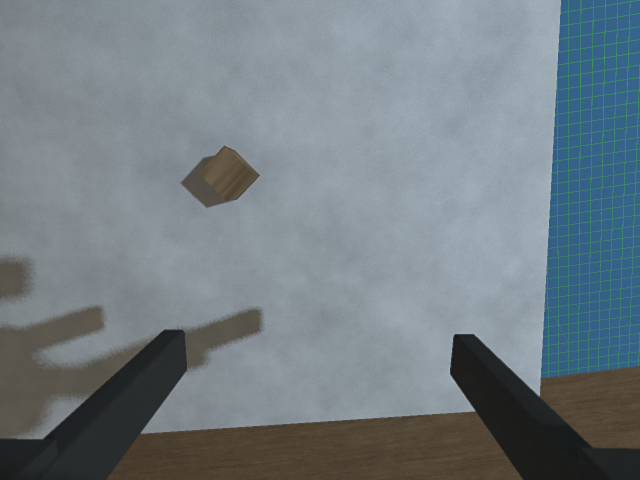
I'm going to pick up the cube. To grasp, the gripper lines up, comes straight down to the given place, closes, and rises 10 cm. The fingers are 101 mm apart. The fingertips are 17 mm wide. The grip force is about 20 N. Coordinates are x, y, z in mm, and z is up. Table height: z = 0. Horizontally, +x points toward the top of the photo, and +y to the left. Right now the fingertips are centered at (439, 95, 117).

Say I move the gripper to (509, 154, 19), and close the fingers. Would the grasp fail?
No.

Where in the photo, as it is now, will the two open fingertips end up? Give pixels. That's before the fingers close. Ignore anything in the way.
(156, 175) and (307, 177)

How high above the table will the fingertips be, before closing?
19 mm

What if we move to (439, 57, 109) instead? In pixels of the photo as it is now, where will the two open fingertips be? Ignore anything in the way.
(289, 341) and (538, 344)

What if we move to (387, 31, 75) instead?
(345, 397) and (529, 400)

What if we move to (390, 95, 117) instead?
(195, 461) and (442, 465)
